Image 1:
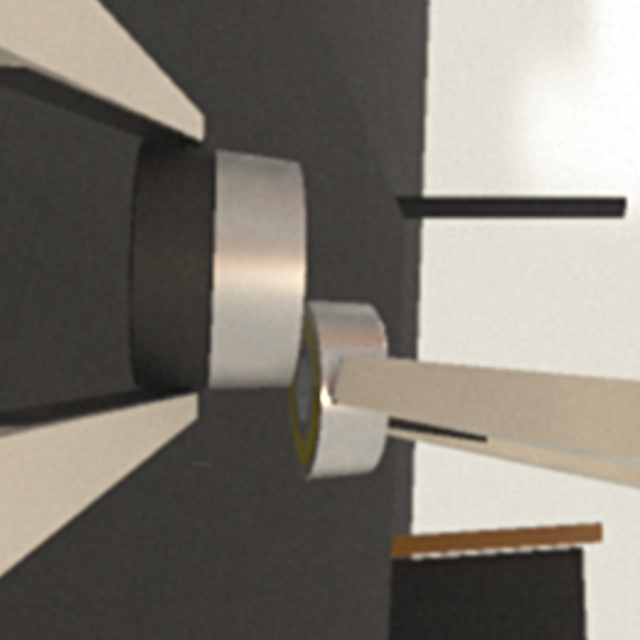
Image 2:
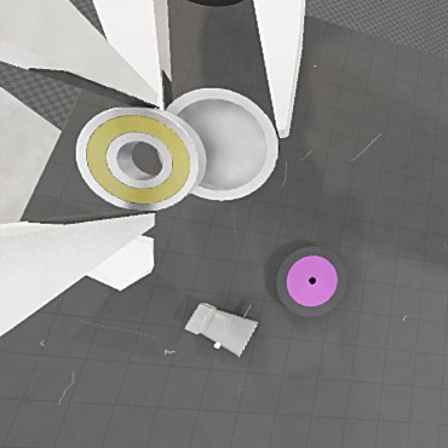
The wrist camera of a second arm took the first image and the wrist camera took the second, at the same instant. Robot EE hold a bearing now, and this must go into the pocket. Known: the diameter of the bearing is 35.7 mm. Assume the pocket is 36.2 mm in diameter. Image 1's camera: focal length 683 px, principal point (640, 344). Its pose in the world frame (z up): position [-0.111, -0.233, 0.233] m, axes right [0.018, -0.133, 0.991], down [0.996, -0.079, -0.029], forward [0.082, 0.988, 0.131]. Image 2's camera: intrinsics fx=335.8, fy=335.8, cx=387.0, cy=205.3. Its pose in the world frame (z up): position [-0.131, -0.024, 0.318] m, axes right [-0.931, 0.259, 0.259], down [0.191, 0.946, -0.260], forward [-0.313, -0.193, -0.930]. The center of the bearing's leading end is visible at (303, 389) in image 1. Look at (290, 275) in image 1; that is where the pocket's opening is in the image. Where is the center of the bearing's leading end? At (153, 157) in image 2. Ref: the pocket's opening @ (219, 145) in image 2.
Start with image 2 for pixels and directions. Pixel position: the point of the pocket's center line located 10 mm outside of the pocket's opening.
(213, 146)
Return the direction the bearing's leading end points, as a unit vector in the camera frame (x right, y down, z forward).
[-0.28, -0.24, 0.93]
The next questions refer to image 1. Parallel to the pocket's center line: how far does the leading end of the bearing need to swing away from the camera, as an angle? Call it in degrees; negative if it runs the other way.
4
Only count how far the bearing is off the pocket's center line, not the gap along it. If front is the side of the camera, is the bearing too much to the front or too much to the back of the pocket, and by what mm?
Too much to the back, 2 mm.
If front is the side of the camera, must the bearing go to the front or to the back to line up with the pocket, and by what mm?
To the front, 2 mm.
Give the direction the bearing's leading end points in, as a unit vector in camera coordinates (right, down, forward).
[-0.80, -0.01, -0.59]
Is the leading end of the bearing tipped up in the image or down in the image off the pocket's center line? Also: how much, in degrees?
Down, 1°
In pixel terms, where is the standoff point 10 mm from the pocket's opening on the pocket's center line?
(344, 279)
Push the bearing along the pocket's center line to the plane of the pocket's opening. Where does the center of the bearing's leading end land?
(285, 389)
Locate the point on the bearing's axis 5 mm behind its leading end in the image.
(329, 388)
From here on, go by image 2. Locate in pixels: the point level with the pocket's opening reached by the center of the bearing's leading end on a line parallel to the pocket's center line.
(156, 156)
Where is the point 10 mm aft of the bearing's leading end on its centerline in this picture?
(142, 160)
